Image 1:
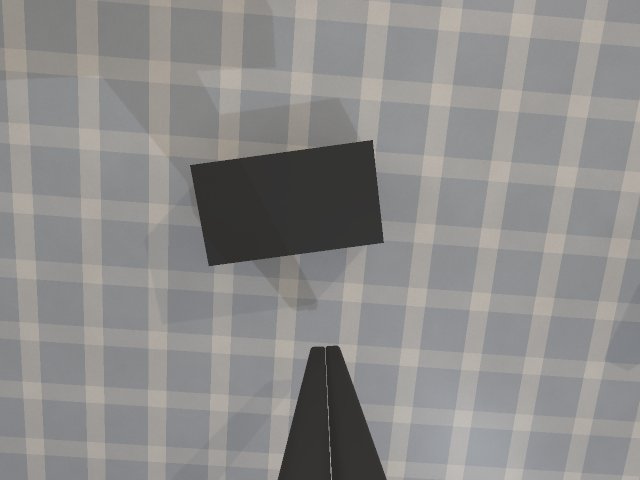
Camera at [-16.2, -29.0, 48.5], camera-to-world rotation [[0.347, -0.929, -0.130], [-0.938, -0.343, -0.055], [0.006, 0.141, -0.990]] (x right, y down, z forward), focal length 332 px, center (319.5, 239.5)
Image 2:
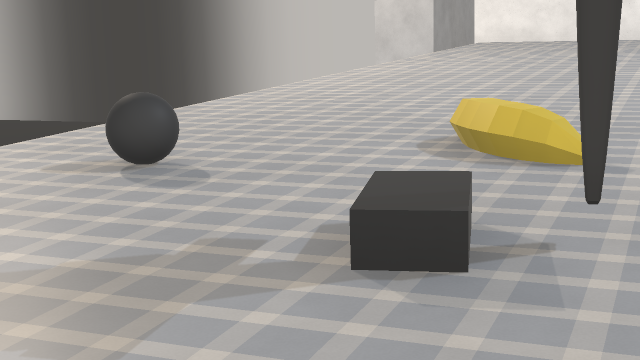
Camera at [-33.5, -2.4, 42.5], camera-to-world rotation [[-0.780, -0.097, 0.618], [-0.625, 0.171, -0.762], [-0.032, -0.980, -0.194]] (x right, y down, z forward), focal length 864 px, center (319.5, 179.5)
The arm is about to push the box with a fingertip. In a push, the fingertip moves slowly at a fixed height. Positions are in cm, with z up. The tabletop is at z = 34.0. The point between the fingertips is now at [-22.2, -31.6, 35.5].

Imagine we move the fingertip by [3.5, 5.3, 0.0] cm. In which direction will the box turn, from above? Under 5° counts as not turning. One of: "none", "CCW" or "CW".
CW
